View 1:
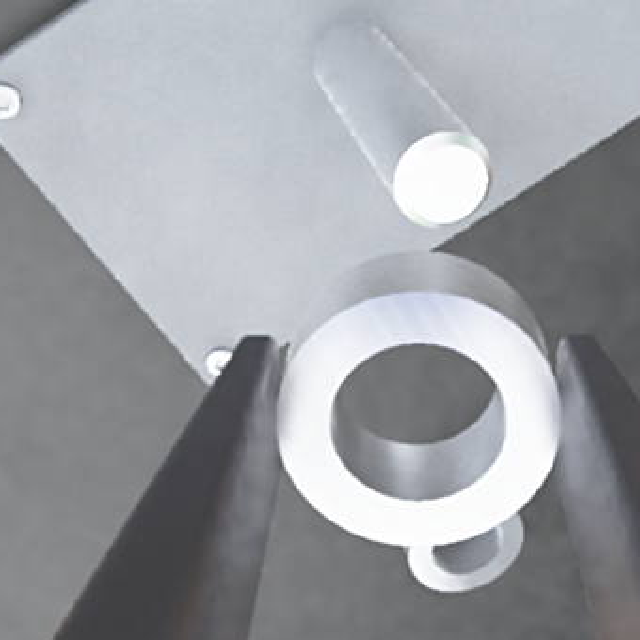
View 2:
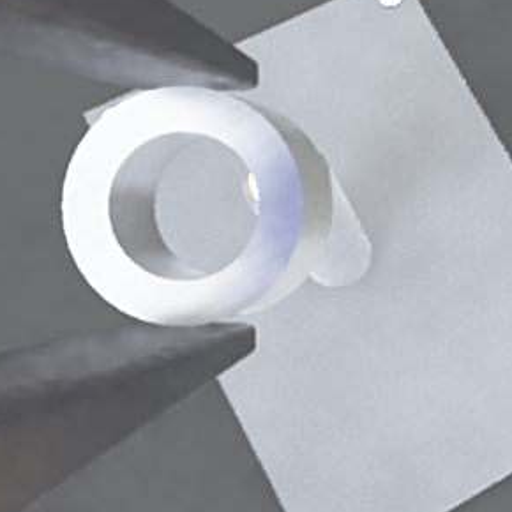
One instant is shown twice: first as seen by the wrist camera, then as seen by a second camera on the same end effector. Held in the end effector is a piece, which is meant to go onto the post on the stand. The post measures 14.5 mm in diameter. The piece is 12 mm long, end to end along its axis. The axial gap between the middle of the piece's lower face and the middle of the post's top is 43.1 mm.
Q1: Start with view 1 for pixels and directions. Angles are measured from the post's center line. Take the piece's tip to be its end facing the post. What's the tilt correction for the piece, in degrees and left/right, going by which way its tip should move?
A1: 15.1° left

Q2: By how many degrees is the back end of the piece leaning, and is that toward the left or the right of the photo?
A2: 15.1°, toward the left.

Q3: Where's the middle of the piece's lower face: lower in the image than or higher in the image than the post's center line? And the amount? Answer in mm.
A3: lower, 1.8 mm

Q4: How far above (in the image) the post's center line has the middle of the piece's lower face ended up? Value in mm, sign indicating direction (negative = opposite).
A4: -1.8

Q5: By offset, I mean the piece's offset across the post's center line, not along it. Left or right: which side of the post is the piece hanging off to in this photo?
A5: left

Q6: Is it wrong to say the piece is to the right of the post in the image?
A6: Yes

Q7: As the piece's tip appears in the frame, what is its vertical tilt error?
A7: Tip tilted down
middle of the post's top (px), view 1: (447, 184)
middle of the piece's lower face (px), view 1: (416, 373)
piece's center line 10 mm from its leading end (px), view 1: (418, 416)
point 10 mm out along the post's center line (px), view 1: (469, 213)
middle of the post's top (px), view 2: (285, 177)
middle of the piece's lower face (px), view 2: (223, 206)
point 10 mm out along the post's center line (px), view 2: (272, 159)
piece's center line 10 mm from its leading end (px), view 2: (190, 206)
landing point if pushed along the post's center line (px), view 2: (290, 275)
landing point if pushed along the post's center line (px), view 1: (330, 209)
